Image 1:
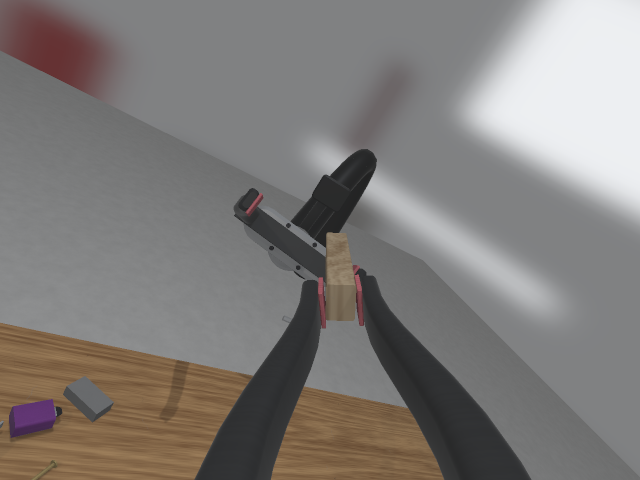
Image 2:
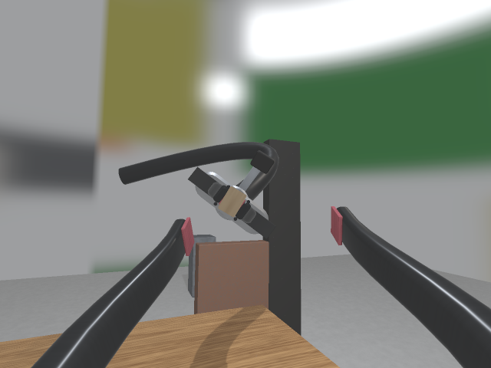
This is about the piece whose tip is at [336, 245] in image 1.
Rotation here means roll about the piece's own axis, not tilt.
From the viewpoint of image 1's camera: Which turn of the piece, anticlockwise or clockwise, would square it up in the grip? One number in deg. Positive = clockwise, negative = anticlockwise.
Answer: -6.2
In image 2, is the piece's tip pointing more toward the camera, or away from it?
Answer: toward
